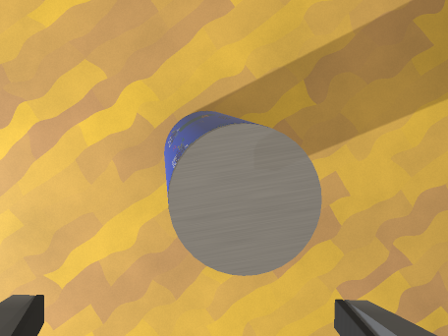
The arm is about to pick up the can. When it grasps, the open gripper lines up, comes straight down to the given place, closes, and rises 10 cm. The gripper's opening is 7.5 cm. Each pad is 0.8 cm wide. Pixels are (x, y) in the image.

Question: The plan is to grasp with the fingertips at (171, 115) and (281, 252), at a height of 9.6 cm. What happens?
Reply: It's held firmly, and lifts cleanly.
